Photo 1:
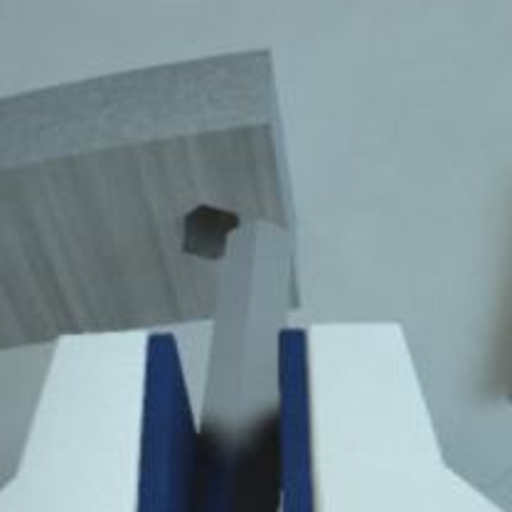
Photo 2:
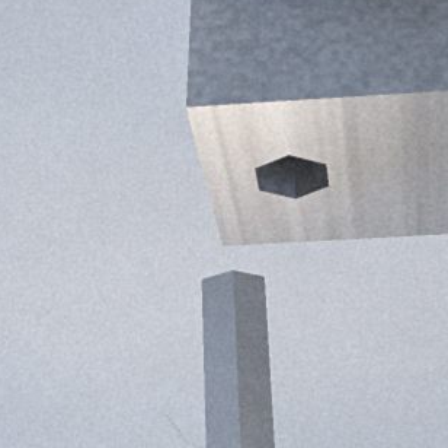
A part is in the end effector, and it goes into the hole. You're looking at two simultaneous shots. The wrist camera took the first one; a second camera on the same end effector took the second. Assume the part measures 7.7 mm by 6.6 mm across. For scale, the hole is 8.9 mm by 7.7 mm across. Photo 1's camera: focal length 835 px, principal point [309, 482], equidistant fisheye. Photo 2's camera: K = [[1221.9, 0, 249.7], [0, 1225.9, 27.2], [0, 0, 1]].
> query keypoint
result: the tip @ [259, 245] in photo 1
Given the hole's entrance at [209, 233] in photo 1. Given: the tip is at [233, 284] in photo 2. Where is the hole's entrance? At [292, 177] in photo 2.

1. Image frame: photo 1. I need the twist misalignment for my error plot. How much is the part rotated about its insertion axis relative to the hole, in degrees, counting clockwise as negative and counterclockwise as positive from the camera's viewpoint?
-6°

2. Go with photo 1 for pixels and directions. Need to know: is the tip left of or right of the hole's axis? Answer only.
Right

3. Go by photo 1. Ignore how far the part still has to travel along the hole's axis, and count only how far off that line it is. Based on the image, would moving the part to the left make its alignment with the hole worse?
No

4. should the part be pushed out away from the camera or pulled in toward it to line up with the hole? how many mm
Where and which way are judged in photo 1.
pushed out away from the camera, 5.9 mm

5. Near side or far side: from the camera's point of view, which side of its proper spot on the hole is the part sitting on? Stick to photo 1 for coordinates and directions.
Near side

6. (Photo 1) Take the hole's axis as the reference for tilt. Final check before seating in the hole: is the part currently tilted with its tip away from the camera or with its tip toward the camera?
It is tilted with its tip 3° away from the camera.

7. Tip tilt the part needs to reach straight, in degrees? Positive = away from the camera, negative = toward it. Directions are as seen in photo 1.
-3°

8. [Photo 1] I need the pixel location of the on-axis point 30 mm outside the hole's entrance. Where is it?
[196, 421]

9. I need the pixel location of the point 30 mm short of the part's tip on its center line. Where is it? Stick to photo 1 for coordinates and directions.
[240, 456]

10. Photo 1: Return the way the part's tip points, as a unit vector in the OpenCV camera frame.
[0.01, -0.77, 0.63]

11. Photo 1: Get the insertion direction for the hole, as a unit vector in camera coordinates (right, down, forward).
[-0.04, -0.81, 0.59]

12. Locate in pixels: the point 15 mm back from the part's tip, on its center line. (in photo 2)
[239, 425]

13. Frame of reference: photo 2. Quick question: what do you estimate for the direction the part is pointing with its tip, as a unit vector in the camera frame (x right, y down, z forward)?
[-0.05, -0.81, 0.59]

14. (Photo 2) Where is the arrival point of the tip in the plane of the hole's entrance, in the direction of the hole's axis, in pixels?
[234, 203]

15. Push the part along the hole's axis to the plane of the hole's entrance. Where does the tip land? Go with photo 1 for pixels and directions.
[260, 194]

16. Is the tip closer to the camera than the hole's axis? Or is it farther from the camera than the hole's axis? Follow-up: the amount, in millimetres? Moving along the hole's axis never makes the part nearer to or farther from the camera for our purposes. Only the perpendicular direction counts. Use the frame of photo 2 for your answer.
Farther, 5.3 mm

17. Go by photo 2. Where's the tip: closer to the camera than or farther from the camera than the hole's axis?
Farther
